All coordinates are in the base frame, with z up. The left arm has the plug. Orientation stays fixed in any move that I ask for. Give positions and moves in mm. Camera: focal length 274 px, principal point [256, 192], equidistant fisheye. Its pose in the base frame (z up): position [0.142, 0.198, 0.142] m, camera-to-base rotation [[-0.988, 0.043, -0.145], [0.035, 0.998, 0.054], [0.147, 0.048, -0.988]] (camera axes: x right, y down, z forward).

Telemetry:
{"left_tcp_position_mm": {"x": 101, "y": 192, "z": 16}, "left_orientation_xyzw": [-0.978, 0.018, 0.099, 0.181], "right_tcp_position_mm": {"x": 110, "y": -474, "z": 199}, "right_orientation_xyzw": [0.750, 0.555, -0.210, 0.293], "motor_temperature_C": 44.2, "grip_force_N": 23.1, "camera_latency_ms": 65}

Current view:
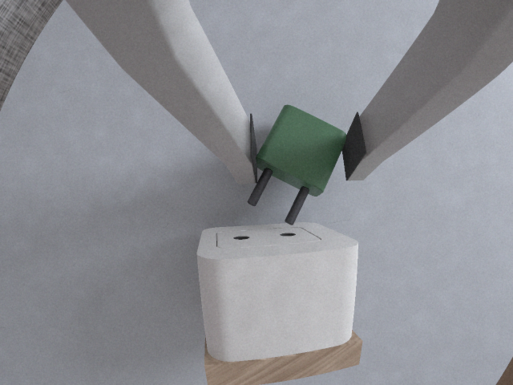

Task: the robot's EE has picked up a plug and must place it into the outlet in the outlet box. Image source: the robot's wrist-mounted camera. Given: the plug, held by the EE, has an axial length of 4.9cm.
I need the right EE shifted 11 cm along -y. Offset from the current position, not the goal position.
{"x": 0, "y": -110, "z": 0}
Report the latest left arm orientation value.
[-0.978, 0.018, 0.099, 0.181]
